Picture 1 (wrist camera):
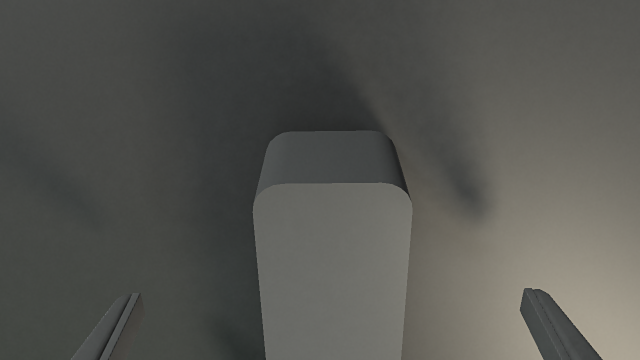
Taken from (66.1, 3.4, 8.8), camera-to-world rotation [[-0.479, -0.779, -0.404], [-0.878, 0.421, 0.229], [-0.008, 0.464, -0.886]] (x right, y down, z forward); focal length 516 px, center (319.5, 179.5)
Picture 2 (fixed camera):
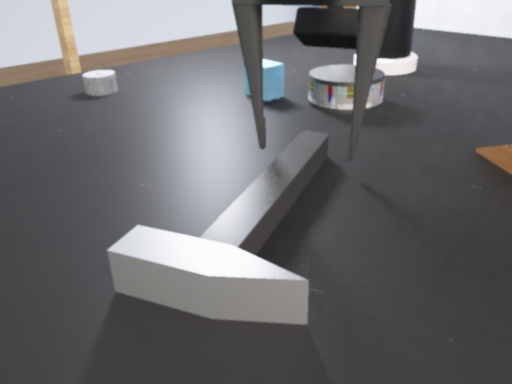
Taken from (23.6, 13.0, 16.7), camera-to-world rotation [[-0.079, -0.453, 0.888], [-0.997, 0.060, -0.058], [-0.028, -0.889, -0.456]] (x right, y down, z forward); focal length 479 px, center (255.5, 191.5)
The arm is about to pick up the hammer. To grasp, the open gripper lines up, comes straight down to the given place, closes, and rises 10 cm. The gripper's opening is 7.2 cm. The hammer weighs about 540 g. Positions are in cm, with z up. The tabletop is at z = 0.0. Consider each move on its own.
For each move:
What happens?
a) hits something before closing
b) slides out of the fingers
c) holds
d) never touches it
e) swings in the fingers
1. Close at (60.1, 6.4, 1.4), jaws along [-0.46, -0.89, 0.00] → e
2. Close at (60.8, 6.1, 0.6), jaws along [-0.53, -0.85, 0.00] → e
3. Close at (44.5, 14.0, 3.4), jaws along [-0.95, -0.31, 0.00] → d
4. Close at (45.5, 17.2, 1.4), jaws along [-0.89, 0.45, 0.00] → c
